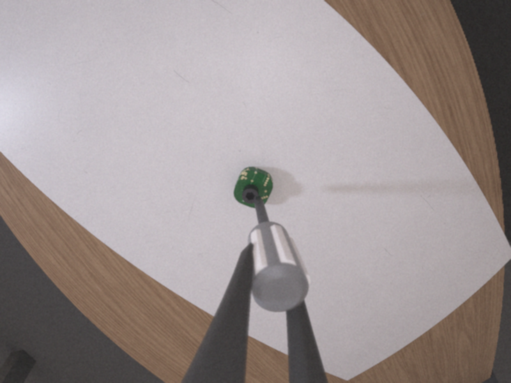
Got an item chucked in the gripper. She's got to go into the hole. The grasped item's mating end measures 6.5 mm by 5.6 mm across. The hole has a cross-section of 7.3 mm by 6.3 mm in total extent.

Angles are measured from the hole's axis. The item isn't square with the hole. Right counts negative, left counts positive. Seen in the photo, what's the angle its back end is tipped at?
-5°
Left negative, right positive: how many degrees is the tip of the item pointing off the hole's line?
-5°
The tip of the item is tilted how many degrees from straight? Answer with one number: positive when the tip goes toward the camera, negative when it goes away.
-10°
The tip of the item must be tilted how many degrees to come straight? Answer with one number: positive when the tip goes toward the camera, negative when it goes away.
+10°
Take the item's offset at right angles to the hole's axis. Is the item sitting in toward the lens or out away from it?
in
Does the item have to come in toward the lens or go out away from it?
out
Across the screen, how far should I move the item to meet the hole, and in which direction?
6 mm to the left
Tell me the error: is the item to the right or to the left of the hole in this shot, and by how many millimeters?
To the right, 6 millimeters
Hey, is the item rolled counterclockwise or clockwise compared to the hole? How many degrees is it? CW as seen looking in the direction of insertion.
Hard to tell from this view: somewhere between 11 degrees clockwise and 19 degrees counterclockwise. I'd look again from closer, or from another side.
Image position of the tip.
(258, 199)
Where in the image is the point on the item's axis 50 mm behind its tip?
(264, 224)
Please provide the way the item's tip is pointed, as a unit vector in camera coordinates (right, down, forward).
[-0.06, -0.25, 0.97]
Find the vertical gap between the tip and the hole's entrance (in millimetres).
10 mm
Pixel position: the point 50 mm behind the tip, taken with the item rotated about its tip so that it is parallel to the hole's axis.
(255, 237)
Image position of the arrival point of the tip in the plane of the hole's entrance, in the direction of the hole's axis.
(258, 194)
